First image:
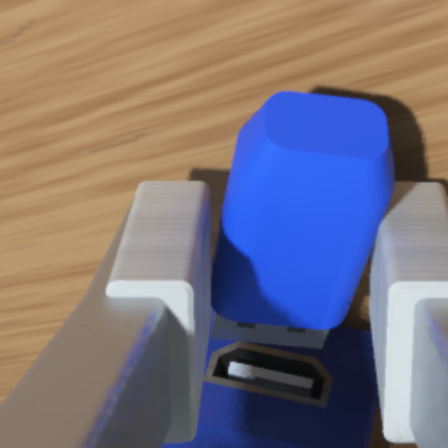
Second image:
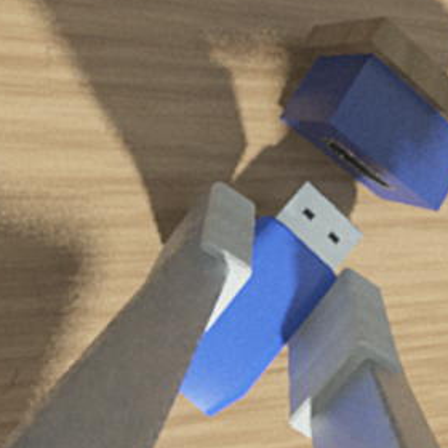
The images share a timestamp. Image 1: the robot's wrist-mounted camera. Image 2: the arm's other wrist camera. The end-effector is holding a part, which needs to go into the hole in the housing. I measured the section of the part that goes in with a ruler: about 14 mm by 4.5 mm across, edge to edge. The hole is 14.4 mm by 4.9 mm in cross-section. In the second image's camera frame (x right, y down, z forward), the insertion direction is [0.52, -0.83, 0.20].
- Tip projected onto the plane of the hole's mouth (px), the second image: (357, 165)
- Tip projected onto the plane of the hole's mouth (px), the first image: (267, 367)
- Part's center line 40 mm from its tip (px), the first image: (326, 125)

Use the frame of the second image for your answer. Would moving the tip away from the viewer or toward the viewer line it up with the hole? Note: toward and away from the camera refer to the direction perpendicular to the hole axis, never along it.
Toward

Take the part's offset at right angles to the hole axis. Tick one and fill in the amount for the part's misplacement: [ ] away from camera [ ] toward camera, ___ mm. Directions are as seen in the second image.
Away from camera, 0.7 mm
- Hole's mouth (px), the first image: (270, 371)
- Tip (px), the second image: (331, 207)

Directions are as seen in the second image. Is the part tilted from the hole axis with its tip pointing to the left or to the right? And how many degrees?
Right, 8°
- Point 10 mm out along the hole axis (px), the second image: (328, 211)
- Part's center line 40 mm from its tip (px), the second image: (180, 389)
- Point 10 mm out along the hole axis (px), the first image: (269, 328)

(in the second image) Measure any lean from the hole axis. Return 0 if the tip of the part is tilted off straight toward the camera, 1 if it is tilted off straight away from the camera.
1
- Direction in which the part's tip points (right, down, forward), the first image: [-0.18, 0.67, 0.72]
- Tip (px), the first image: (266, 328)

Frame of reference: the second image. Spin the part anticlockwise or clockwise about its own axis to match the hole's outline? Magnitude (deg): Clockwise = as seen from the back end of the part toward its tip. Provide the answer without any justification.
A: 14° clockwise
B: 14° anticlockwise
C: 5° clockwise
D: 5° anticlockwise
A
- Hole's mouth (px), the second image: (357, 164)

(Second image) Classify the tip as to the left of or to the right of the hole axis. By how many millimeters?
Right, 0.2 mm

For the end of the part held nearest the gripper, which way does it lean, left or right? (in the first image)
right

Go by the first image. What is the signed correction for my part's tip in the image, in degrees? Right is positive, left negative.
9°

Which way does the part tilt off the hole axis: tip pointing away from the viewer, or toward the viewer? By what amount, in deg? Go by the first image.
Away, 3°

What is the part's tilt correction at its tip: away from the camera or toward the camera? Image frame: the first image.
The tip needs 3° toward the camera.
